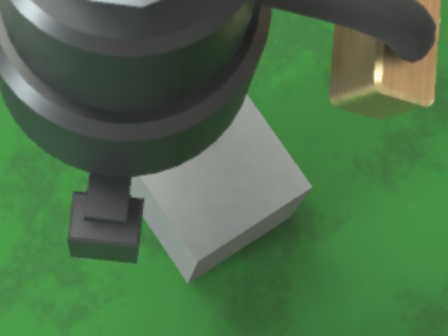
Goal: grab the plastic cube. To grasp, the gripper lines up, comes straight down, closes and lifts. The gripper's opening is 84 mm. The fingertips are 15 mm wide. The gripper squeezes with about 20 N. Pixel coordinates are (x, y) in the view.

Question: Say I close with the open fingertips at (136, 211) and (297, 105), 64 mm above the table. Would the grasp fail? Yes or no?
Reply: Yes
